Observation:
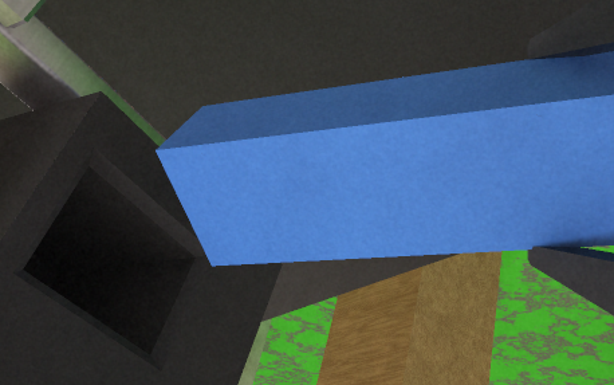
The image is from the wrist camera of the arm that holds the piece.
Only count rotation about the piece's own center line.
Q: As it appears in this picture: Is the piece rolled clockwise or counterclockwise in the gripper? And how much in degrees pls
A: counterclockwise, 31°
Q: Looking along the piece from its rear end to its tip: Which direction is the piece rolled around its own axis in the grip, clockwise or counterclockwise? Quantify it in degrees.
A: counterclockwise, 31°
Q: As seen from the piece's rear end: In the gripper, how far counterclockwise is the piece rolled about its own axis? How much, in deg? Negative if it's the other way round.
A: 31
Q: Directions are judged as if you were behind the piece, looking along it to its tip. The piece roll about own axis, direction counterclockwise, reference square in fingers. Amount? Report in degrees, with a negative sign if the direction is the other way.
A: 31
